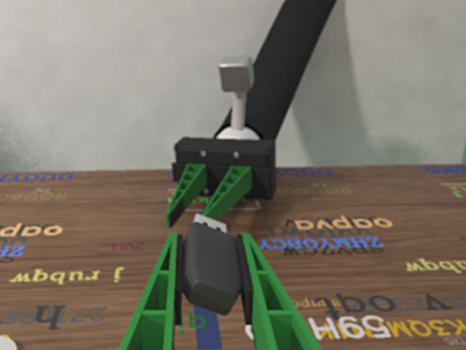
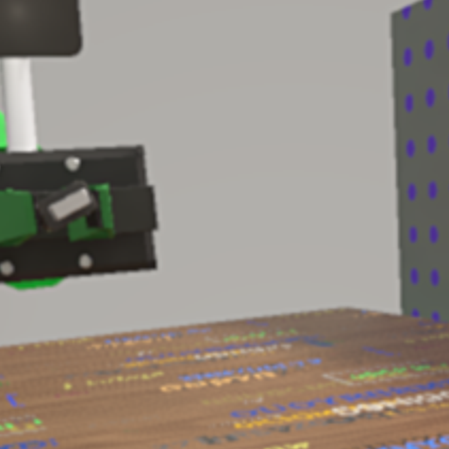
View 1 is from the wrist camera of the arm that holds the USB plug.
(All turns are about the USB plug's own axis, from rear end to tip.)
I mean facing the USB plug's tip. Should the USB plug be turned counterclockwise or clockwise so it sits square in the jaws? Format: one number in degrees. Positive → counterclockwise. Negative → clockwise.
-22
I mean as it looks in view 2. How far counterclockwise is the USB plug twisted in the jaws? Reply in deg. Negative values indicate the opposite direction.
22
